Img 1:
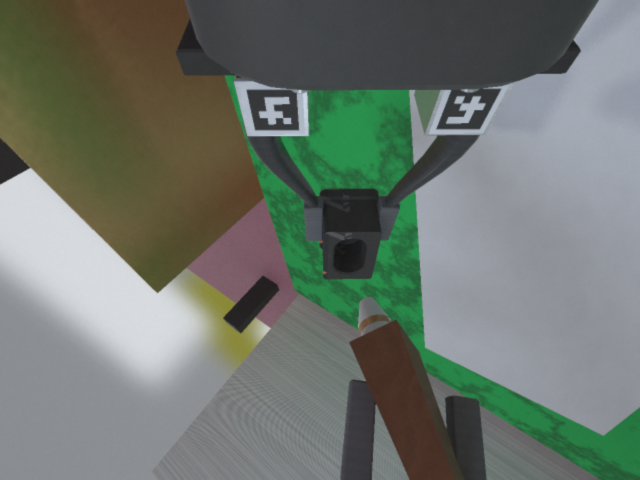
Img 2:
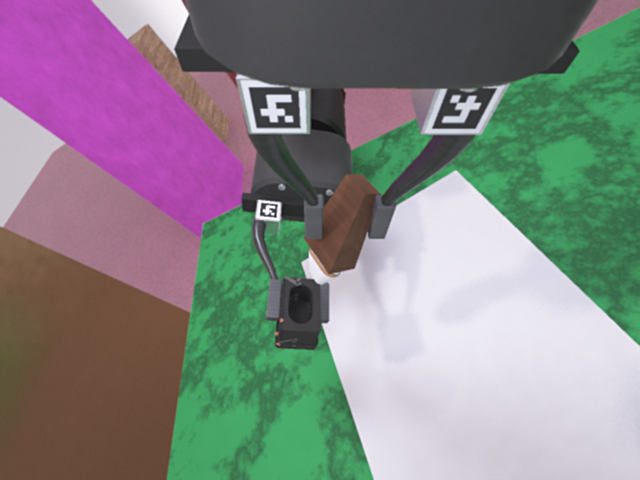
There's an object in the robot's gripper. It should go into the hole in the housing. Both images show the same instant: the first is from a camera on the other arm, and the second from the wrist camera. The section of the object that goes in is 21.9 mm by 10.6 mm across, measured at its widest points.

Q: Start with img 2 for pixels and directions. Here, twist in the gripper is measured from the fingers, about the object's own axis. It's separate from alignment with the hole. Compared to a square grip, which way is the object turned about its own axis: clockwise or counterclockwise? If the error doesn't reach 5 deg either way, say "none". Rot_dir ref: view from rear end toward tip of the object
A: counterclockwise

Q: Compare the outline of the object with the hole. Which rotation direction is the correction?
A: Clockwise

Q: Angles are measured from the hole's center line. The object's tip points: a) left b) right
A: a

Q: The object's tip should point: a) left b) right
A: b

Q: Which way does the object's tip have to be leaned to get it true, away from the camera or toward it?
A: Away

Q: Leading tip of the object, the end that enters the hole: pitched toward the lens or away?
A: Toward the lens

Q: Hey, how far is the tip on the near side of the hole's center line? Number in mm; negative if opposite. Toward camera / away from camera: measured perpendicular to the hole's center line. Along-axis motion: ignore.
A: -4
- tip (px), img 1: x=369, y=305
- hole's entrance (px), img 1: x=350, y=257
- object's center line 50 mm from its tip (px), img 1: x=430, y=459
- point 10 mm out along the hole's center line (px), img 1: x=351, y=277
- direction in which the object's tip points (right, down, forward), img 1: [-0.19, -0.63, 0.75]
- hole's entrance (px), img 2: x=301, y=302
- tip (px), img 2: x=317, y=276
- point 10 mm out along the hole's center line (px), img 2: x=303, y=294
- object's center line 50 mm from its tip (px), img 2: x=354, y=201
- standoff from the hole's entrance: 25 mm
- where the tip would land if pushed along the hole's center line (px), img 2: x=310, y=298
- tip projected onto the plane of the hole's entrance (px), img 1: x=363, y=253
